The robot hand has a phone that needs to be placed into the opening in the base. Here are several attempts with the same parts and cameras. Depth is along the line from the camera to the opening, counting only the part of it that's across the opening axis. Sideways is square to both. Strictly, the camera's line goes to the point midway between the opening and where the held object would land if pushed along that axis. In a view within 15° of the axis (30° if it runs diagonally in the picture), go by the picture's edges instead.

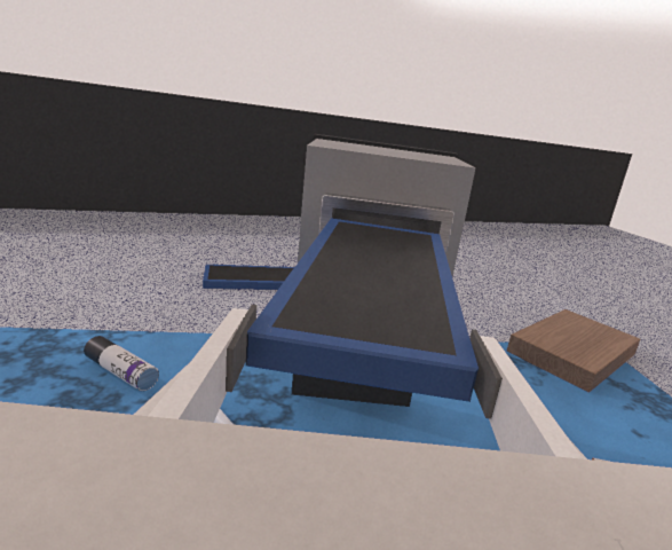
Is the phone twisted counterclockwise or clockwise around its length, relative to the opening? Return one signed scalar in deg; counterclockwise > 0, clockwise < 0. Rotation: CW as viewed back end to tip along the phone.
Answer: 0
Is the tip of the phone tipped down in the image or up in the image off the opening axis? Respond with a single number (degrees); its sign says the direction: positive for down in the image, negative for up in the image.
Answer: 1
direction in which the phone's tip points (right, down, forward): [0.08, -0.33, 0.94]
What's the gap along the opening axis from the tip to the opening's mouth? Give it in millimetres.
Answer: Unclear from nearly end-on: roughly 0 to 23 mm. A side view would settle it.

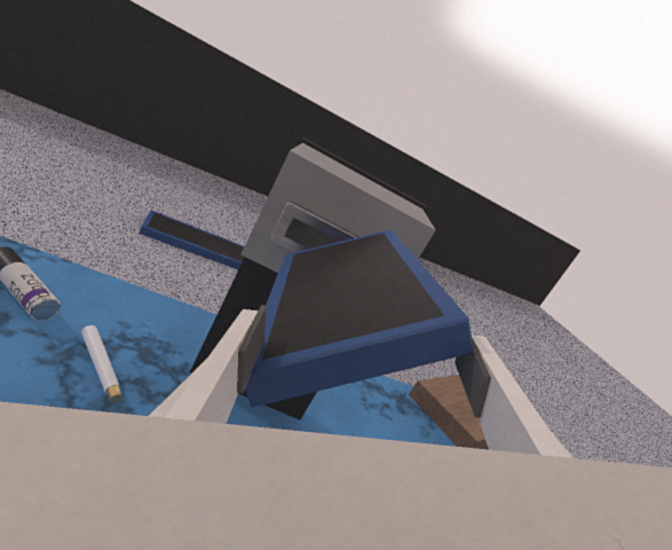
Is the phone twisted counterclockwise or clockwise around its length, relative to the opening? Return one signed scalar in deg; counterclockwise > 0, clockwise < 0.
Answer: 41
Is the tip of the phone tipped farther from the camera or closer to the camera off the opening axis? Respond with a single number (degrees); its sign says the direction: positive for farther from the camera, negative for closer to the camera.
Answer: 6
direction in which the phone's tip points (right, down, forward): [-0.09, -0.26, 0.96]
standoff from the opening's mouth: 11.5 mm

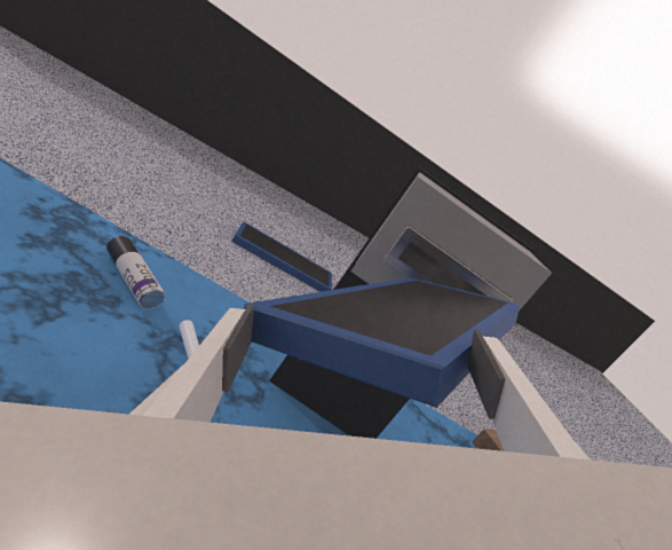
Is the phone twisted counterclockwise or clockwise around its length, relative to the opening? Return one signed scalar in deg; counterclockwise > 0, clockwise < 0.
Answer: 27
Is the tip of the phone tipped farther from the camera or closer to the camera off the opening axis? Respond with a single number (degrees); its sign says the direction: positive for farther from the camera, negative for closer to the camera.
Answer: 15
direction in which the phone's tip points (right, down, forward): [0.43, -0.05, 0.90]
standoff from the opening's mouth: 19.0 mm

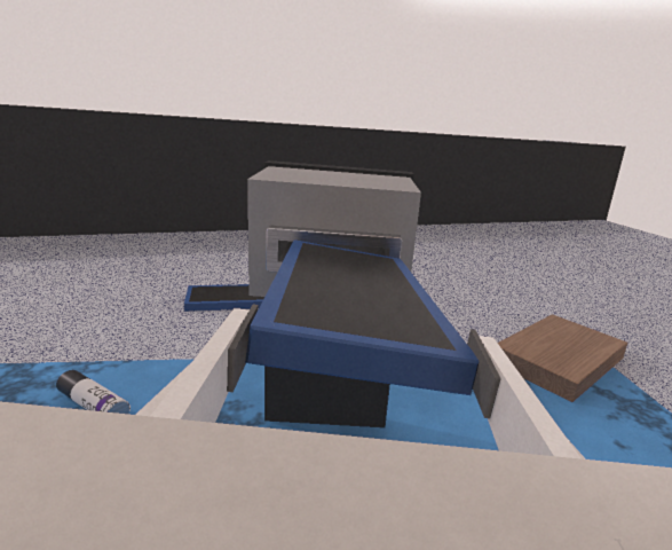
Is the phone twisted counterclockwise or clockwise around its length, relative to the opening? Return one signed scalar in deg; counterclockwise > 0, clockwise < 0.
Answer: -7
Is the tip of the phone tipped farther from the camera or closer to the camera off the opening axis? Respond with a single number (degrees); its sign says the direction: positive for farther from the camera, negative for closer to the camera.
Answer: 7
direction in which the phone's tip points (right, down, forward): [-0.08, -0.23, 0.97]
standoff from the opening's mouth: 2.6 mm

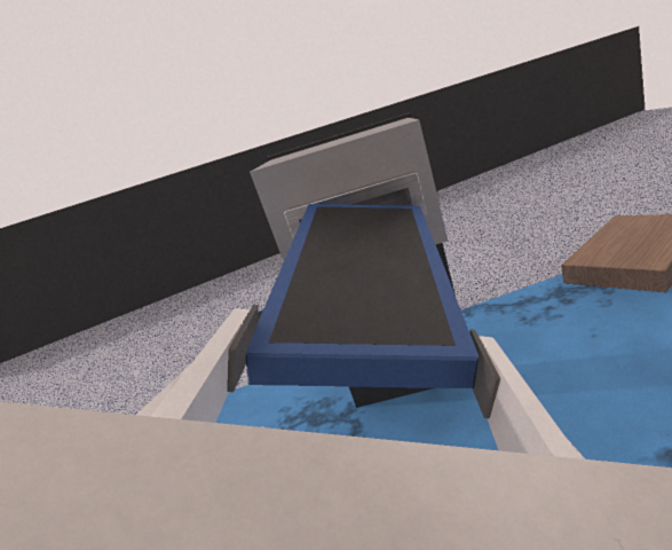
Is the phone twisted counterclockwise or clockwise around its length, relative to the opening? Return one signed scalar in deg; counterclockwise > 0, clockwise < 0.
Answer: -17
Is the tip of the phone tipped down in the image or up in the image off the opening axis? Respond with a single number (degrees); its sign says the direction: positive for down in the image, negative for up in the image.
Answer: -4
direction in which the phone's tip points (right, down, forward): [0.00, -0.42, 0.91]
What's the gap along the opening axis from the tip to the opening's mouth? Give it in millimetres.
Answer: Unclear from nearly end-on: roughly 0 to 14 mm. A side view would settle it.

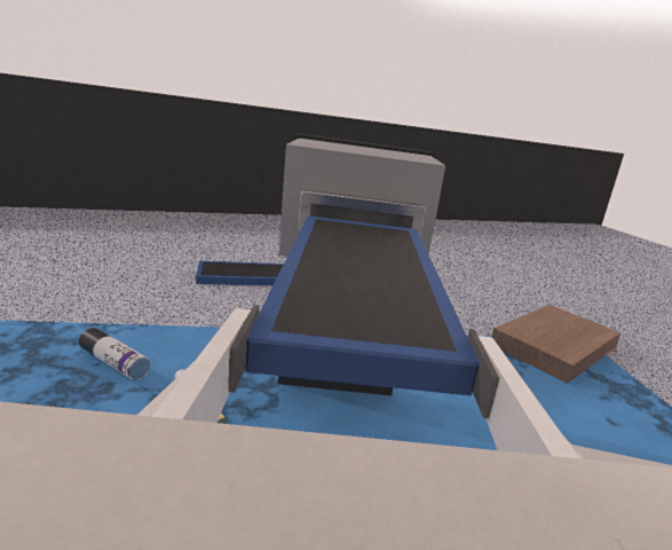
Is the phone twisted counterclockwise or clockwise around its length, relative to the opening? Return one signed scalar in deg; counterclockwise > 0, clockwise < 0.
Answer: 0
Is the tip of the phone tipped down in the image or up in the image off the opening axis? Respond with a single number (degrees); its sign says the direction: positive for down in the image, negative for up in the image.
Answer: 0
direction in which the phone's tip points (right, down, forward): [-0.01, -0.34, 0.94]
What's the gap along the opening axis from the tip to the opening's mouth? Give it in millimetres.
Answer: Unclear from nearly end-on: roughly 12 to 38 mm. A side view would settle it.

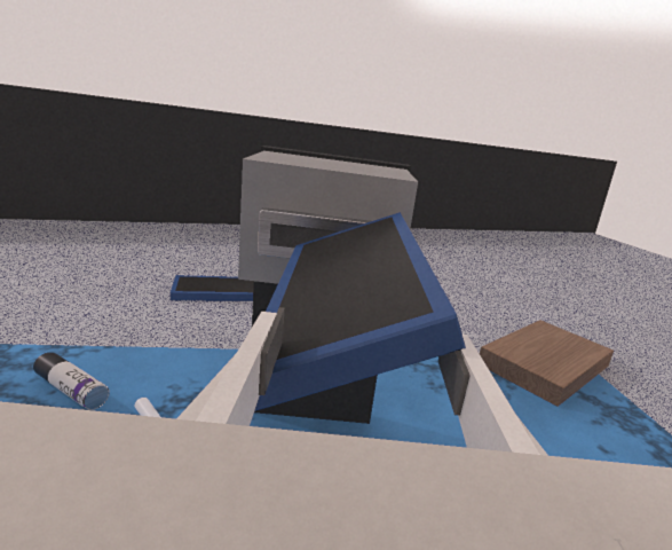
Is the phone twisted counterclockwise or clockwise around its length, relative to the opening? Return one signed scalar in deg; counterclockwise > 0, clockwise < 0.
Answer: 25
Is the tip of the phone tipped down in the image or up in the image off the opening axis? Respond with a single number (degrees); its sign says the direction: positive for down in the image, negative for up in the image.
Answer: 1
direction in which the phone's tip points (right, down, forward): [-0.03, -0.31, 0.95]
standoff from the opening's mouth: 0.6 mm

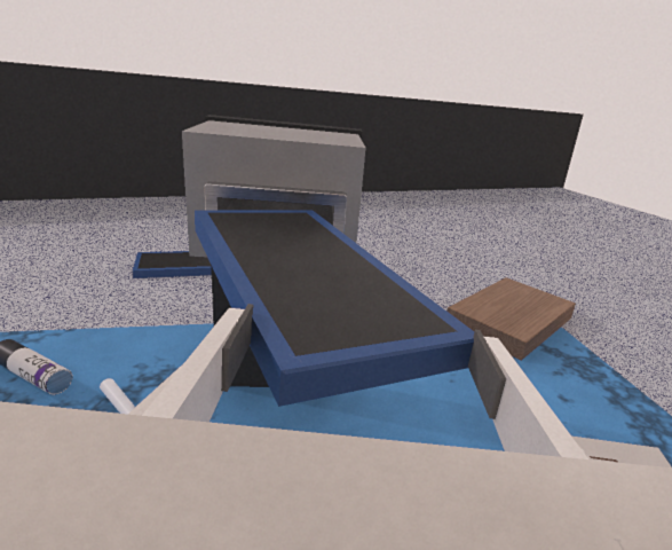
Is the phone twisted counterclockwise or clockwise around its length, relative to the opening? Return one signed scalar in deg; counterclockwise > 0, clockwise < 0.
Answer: -2
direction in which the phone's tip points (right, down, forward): [-0.45, -0.38, 0.81]
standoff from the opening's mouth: 13.1 mm
